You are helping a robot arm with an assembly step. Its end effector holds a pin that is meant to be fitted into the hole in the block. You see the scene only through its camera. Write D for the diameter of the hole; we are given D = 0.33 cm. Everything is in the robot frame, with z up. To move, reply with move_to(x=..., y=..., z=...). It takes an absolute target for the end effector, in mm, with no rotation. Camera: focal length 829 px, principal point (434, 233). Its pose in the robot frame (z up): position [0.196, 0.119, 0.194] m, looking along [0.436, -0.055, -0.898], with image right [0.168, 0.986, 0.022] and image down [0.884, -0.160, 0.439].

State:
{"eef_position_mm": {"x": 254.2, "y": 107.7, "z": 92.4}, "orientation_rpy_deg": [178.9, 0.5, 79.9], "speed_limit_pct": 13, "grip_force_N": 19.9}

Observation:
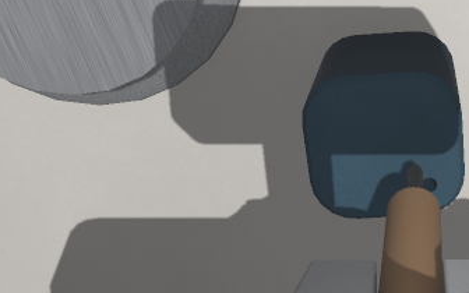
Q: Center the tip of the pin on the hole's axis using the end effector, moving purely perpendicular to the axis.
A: move_to(x=262.0, y=109.1, z=92.4)
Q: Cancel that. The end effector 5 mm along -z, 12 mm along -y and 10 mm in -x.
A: move_to(x=244.2, y=95.7, z=87.4)
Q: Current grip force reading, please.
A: 19.9 N
